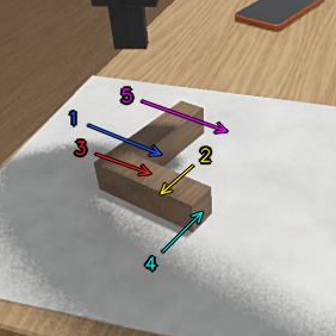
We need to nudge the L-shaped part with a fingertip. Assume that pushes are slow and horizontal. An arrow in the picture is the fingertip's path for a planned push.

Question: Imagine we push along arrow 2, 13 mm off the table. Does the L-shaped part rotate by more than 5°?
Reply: Yes
